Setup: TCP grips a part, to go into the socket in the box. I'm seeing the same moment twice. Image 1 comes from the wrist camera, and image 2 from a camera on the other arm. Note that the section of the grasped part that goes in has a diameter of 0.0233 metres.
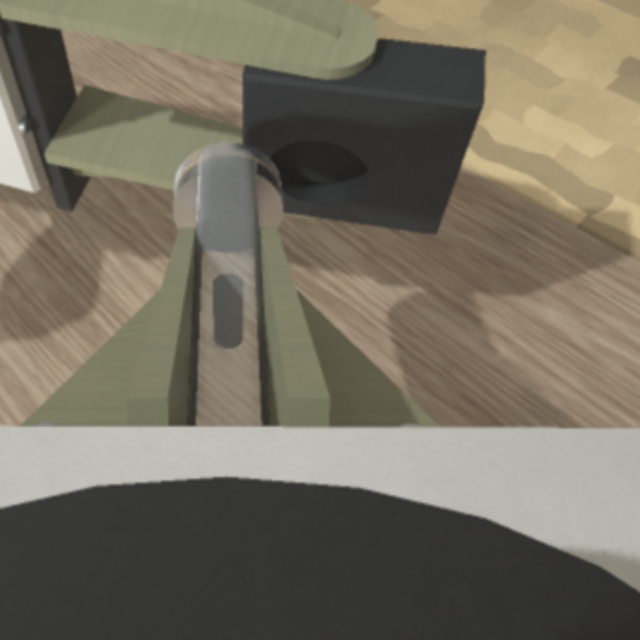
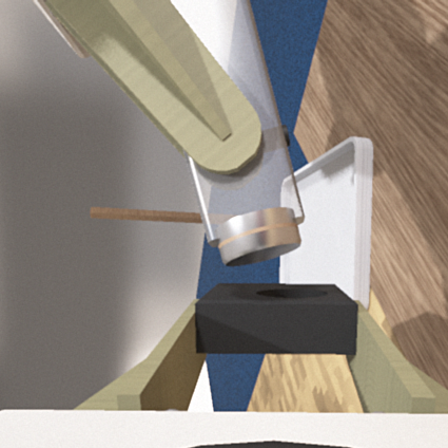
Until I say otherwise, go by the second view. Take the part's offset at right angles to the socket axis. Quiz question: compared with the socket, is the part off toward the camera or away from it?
Toward it
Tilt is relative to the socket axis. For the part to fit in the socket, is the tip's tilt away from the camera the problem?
No
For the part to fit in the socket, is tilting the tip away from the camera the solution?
Yes
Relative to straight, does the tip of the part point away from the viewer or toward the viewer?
toward
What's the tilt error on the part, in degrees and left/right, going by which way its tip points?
15° right
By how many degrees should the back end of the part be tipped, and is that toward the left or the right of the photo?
15°, toward the right.
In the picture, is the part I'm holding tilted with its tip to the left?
No
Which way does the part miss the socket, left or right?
left
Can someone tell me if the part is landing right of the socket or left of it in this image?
It's landing left of it.
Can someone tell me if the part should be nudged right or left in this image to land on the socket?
It should be nudged right.
